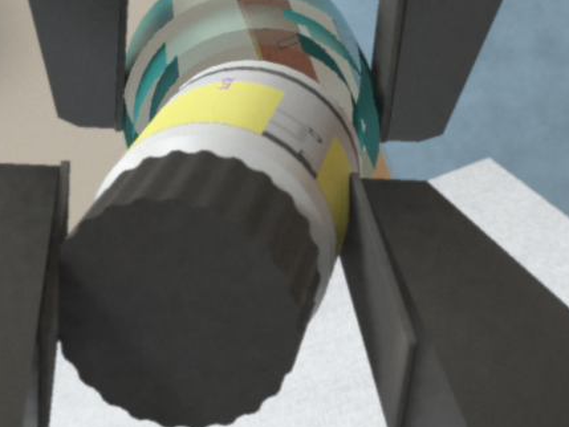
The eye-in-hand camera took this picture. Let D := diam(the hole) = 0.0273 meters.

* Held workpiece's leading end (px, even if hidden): x=259, y=155
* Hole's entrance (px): x=257, y=145
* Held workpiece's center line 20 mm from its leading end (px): x=222, y=223
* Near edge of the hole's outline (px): x=234, y=47
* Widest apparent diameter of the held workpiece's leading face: 177 px
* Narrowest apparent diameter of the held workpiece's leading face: 160 px
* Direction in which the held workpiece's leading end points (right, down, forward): [0.23, -0.35, 0.91]
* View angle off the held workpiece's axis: 25°
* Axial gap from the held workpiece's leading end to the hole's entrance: 3.4 mm
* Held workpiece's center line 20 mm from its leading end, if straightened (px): x=276, y=229
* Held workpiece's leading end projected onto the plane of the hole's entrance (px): x=257, y=144
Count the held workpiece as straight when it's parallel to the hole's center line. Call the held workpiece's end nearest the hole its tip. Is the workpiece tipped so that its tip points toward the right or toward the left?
Its tip points toward the right.
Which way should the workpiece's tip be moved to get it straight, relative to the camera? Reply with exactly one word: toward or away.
toward
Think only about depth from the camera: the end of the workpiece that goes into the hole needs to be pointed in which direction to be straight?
Toward the camera
